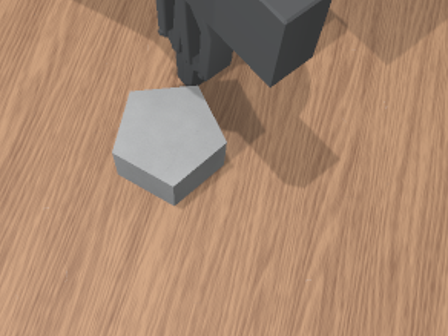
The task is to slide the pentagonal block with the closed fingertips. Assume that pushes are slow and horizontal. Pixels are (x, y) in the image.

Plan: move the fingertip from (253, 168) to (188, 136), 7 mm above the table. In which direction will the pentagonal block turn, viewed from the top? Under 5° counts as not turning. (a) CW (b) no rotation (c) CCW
c
